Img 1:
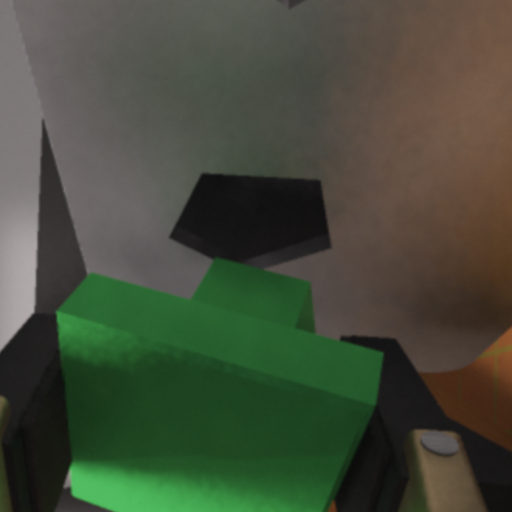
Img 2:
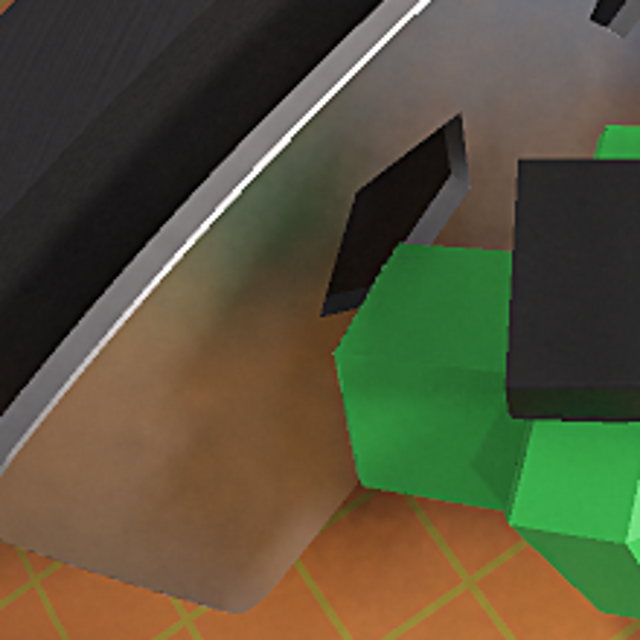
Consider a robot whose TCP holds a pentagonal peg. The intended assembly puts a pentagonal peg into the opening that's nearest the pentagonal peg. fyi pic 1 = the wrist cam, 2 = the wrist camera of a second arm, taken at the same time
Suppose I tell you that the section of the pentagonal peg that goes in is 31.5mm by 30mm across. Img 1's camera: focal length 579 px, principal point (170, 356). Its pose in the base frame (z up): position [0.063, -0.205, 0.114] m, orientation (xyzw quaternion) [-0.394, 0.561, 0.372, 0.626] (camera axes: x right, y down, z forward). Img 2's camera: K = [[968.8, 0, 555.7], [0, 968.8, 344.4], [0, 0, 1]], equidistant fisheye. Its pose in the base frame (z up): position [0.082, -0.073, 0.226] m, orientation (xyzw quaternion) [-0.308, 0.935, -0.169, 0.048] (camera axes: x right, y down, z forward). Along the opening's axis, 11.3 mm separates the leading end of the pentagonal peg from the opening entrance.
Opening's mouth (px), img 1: (252, 226)
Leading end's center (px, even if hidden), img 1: (252, 318)
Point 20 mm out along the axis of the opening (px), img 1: (248, 315)
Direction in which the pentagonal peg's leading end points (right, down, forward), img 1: [0.35, -0.61, 0.71]
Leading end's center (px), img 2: (389, 367)
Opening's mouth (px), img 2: (402, 223)
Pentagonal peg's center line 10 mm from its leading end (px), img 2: (457, 375)
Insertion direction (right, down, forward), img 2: [-0.81, -0.56, 0.19]
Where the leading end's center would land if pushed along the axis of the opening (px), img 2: (326, 320)
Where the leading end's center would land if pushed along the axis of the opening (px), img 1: (254, 273)
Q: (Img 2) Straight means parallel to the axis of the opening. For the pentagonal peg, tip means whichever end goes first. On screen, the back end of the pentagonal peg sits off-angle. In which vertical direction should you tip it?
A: Down
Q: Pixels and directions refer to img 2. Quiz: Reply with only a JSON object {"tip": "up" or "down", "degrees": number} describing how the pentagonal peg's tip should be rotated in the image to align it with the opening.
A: {"tip": "up", "degrees": 27}
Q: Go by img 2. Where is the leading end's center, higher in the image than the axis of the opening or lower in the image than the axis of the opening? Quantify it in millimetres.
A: 16.9 mm lower
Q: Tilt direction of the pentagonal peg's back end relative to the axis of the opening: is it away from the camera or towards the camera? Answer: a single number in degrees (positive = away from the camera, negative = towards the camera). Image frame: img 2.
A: -10
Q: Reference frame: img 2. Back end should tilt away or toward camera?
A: away
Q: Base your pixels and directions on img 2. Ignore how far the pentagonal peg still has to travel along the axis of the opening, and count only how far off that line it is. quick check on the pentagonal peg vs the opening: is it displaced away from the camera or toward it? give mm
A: toward the camera, 1.8 mm
